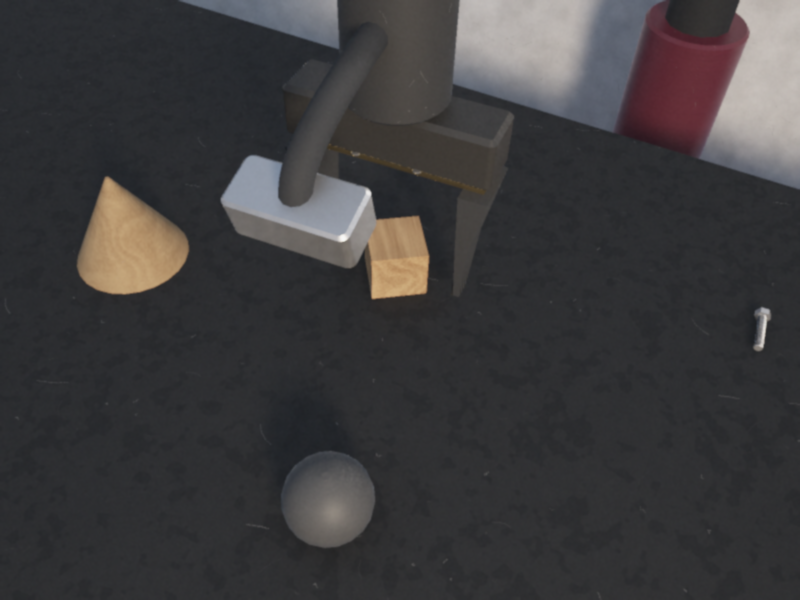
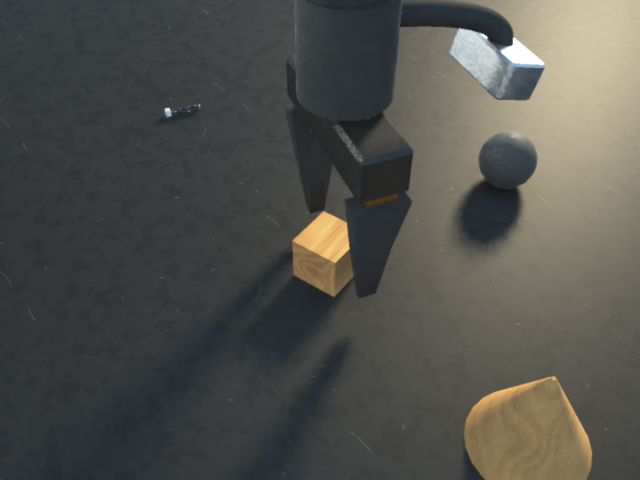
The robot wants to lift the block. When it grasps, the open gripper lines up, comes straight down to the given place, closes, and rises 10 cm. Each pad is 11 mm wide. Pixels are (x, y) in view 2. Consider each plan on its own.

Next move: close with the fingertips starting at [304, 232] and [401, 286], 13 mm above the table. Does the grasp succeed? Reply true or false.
true

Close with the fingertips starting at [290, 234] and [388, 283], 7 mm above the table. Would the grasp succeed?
Yes

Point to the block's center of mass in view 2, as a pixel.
[328, 253]

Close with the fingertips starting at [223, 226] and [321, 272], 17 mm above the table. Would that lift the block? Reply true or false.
false

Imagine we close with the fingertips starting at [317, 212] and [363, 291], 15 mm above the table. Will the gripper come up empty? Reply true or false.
false

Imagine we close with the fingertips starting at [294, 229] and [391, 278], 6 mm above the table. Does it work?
Yes

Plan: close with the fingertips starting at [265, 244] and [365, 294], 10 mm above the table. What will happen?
It's held firmly, and lifts cleanly.

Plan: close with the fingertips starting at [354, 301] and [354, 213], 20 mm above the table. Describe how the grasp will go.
It slips out as the fingers close.

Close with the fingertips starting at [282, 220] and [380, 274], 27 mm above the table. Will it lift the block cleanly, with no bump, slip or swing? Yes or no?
Yes
